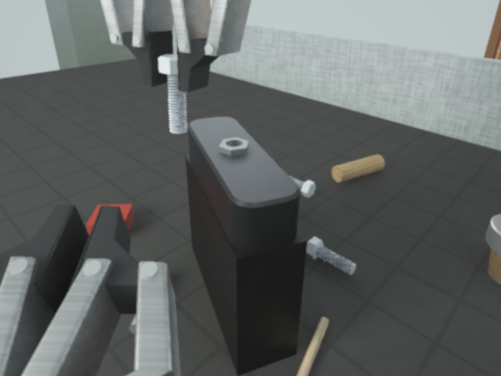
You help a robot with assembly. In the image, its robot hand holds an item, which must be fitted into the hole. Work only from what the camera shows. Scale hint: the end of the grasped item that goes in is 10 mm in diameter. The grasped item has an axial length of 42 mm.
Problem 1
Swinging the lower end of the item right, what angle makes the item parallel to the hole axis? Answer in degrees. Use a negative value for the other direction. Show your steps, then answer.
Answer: Lower end at (178, 131)
30 mm back along its center line: (176, 78)
If it were straight, that would be at (174, 79)
The difference has a component of 2.0 px right
At about 1.9 px/mm, that's 2.0 / 1.9 = 1.1 mm
Its tail end leans asin(1.1 / 30) = 2° that way, so its lower end points left
=> 2

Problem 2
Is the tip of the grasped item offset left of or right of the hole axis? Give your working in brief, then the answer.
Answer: Lower end at (178, 131), hole at (234, 143)
Gap along the axis ≈ 11.8 mm
Pushed straight in, it lands at (180, 149)
Its miss has a component of 54.5 px left
Scale that way ≈ 1.68 px/mm
Offset = 54.5 / 1.68 = 32.4 mm
=> left

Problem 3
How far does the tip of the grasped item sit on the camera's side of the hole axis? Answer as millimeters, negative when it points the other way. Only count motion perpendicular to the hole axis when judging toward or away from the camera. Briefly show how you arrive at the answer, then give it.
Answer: Lower end at (178, 131), hole at (234, 143)
Gap along the axis ≈ 11.8 mm
Pushed straight in, it lands at (180, 149)
Its miss has a component of 4.1 px toward the camera
Scale that way ≈ 0.69 px/mm
Offset = 4.1 / 0.69 = 5.9 mm
=> 5.9

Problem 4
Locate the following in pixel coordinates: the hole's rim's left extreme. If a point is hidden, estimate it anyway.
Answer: (225, 143)

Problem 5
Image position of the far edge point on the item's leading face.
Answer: (178, 128)

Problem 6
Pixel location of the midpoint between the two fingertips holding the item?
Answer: (176, 85)

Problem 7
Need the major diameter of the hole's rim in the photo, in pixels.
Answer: 17 px

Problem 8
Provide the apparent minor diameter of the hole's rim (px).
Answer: 7 px

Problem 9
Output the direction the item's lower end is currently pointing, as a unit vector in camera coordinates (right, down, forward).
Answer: [-0.05, 0.92, 0.38]
